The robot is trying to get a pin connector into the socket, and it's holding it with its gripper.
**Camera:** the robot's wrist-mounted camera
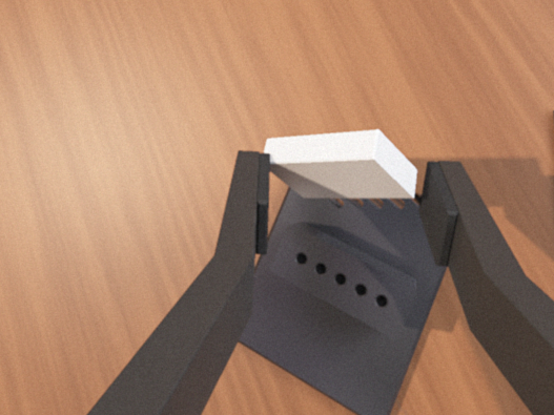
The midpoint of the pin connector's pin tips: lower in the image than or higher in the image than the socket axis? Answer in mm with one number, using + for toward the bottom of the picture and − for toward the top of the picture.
-17
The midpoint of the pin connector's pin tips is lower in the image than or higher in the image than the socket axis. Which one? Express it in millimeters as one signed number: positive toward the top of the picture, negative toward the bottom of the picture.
17
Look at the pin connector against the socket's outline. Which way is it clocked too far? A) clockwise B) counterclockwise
B
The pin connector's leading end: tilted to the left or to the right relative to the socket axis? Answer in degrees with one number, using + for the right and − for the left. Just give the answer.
22
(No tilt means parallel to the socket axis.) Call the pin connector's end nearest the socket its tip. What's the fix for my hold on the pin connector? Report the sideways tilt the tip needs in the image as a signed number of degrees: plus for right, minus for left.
-22°
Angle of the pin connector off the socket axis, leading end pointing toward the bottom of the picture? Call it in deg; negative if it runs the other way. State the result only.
25
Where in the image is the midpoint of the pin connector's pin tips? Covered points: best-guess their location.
x=379, y=204
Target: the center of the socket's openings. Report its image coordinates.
x=340, y=279
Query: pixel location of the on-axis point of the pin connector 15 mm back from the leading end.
x=346, y=175
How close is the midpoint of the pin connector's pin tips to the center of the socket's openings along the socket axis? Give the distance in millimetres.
Can't tell exactly from nearly end-on: about 4 to 20 mm. A side view would settle it.
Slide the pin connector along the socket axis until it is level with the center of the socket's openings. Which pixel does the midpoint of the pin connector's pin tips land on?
x=381, y=203
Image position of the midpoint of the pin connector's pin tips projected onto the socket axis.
x=336, y=284
